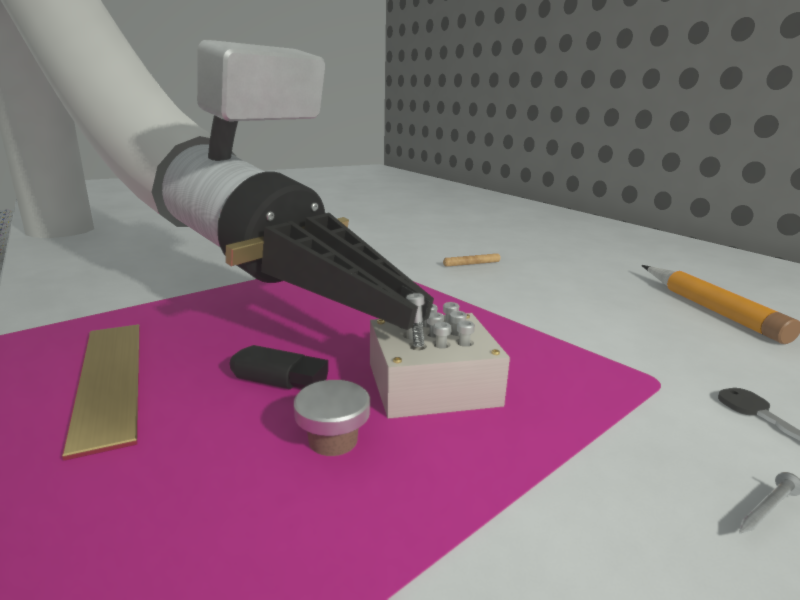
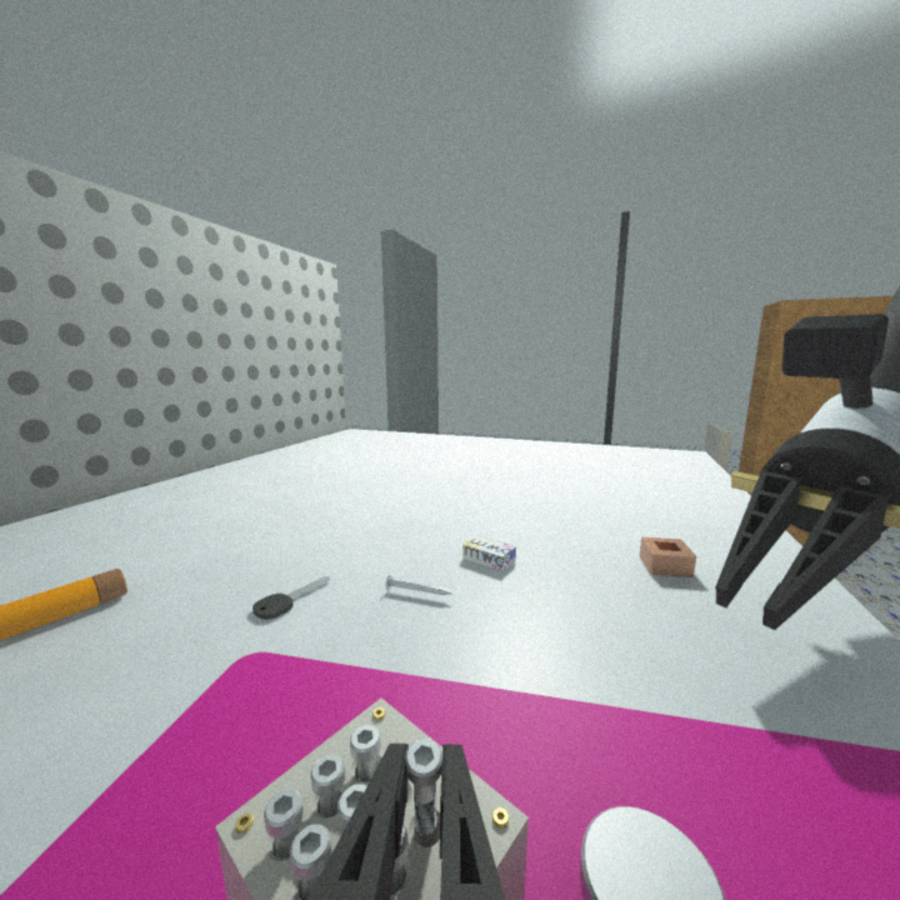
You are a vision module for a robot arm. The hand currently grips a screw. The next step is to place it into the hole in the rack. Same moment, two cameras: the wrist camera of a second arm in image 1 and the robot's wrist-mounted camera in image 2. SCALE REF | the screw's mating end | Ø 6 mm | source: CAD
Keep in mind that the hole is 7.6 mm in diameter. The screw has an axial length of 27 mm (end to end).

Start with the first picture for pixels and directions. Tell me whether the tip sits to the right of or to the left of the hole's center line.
Right

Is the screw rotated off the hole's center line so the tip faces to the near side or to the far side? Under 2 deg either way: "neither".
Near side

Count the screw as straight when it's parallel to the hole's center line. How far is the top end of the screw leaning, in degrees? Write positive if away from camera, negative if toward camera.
+4°

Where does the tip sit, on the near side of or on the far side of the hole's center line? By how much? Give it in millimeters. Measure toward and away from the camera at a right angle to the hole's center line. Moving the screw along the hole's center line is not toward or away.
0.0 mm
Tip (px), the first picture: [419, 345]
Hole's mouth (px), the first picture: [417, 345]
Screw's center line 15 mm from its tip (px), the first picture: [416, 318]
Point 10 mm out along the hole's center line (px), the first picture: [418, 328]
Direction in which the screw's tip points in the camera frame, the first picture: [0.09, 0.95, 0.29]
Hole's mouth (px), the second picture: [427, 827]
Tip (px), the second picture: [425, 823]
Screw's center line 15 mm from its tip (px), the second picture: [424, 787]
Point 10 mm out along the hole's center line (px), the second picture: [427, 798]
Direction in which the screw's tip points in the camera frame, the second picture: [0.00, 0.94, 0.35]
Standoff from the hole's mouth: 0.5 mm
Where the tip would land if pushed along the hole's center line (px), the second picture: [425, 824]
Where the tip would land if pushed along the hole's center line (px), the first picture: [419, 346]
